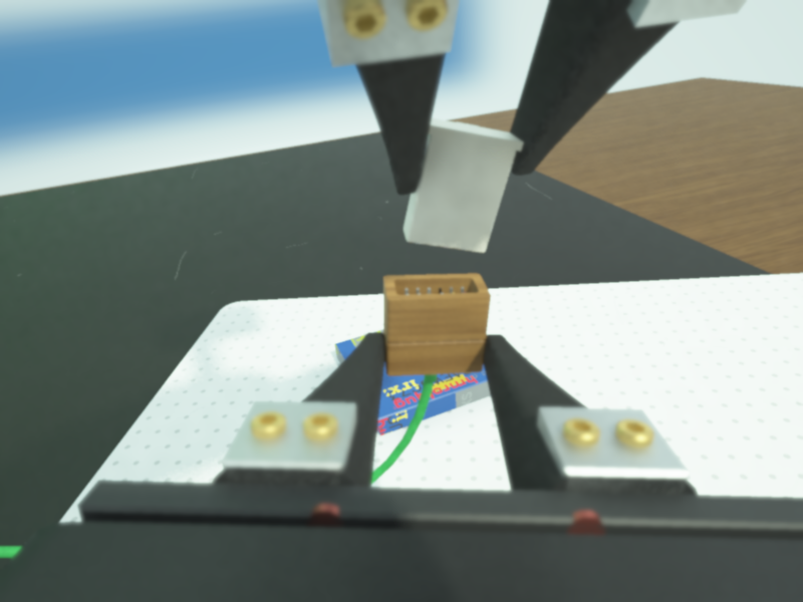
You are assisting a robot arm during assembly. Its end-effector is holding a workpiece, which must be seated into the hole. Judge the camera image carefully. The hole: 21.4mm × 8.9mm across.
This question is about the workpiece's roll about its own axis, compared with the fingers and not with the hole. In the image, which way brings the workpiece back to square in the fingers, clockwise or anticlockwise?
anticlockwise
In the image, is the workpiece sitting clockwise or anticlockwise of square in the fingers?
clockwise
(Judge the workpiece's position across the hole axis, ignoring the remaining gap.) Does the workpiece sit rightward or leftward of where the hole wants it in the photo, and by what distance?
Rightward, 1.3 mm
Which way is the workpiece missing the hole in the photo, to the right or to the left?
It's missing it to the right.
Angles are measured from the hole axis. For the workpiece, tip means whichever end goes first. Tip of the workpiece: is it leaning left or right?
Left.
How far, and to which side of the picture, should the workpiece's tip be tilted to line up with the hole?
10° to the right
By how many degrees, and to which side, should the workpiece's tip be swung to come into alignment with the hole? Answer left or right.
10 degrees, right
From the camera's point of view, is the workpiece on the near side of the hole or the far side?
The far side.
